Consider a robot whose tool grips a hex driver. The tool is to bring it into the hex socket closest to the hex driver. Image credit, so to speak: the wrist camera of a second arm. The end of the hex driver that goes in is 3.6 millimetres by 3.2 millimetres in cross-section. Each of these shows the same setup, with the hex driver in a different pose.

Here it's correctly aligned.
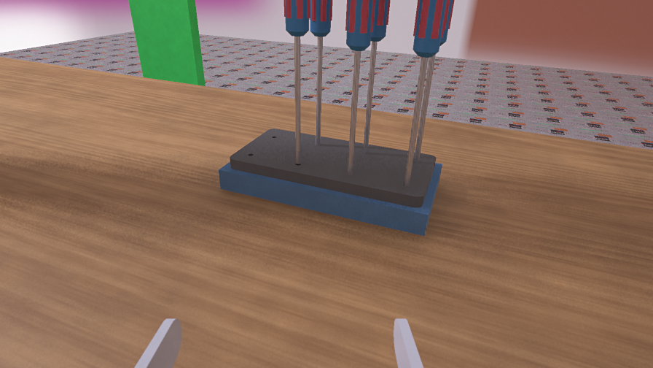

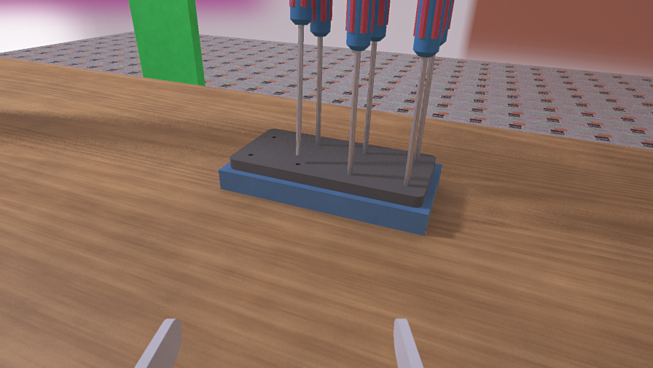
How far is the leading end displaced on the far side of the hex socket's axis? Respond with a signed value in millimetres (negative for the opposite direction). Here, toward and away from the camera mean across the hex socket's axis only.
+2.8
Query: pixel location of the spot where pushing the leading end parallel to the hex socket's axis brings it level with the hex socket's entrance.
[298, 162]
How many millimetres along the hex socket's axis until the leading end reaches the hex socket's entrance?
5.6 mm

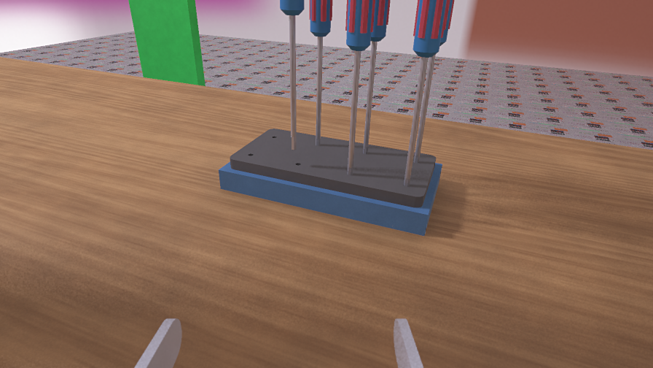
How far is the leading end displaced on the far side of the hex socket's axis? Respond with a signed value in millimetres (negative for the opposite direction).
-1.6
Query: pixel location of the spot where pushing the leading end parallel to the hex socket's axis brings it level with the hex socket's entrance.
[294, 165]
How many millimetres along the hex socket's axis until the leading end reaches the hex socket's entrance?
12.0 mm

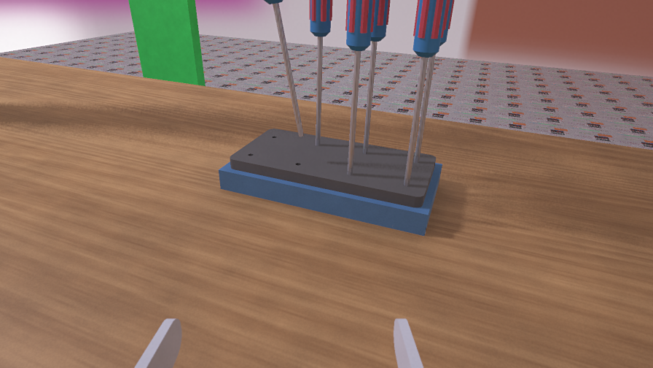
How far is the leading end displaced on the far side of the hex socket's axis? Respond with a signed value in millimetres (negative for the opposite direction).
+5.1
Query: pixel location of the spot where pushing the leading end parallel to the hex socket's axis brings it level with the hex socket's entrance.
[301, 160]
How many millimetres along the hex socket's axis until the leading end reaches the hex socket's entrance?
18.7 mm

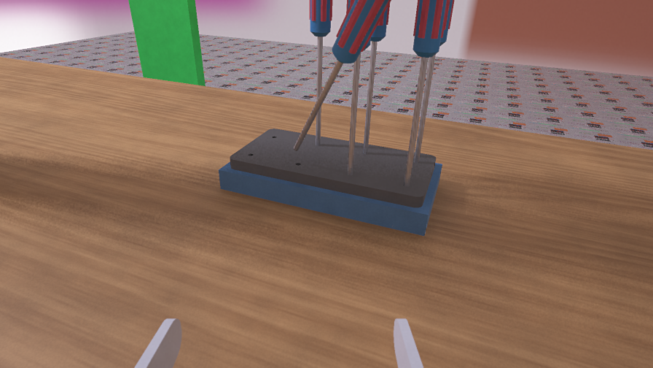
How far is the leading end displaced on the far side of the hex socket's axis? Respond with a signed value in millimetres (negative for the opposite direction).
+1.5
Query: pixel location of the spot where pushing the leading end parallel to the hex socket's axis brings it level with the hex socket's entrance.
[295, 163]
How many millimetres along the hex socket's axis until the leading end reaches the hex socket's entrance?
10.7 mm

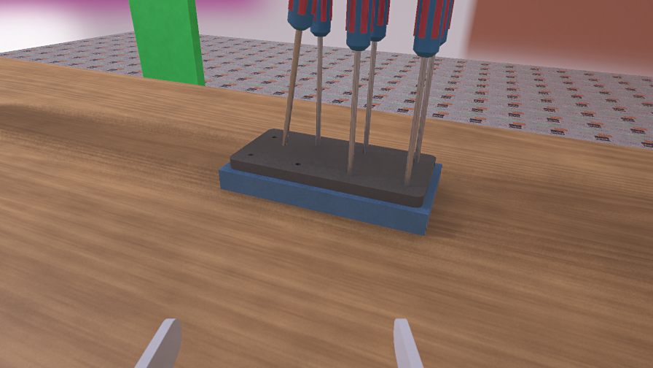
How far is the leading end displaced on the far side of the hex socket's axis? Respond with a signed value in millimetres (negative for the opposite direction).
+3.2
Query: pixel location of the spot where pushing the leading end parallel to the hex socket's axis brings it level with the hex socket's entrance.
[284, 162]
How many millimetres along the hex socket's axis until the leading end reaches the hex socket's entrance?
13.1 mm

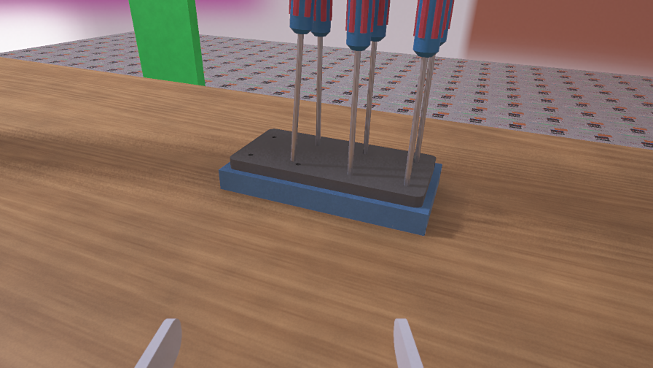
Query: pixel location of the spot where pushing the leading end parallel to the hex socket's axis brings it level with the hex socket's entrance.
[293, 164]
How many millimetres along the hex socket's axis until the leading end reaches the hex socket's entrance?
2.5 mm

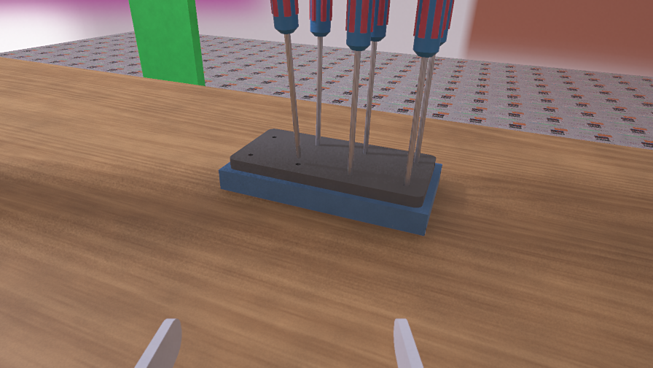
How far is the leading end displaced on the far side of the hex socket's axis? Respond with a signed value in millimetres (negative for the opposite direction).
+1.3
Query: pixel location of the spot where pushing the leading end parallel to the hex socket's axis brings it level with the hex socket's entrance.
[298, 163]
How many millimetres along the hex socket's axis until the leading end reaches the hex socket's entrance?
4.7 mm
